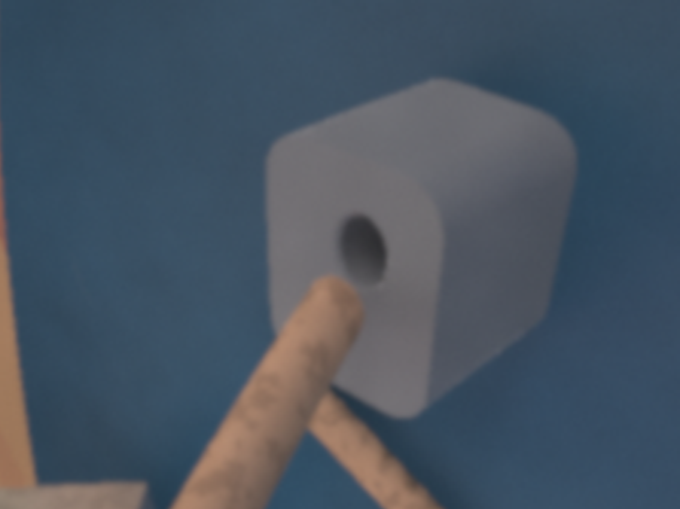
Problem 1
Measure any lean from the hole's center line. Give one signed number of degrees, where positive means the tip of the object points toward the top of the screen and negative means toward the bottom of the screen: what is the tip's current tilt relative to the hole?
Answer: 17

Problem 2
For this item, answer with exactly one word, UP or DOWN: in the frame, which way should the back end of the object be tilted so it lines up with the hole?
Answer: UP

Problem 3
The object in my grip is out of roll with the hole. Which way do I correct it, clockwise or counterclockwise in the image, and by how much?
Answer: Clockwise, by 5°.

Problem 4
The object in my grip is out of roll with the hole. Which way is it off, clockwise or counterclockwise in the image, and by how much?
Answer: Counterclockwise, by 5°.

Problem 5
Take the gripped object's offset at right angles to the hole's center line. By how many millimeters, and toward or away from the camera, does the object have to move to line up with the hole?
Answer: 3.0 mm toward the camera.

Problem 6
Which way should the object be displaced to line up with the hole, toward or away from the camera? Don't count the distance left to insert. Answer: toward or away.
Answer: toward

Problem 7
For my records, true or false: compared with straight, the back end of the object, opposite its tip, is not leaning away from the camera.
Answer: True

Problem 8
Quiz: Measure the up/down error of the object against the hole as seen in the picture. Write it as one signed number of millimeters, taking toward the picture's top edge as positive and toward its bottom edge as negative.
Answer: -3.4 mm

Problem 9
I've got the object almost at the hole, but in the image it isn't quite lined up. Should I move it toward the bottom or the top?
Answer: top

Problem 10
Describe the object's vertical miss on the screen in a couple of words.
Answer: Too far down
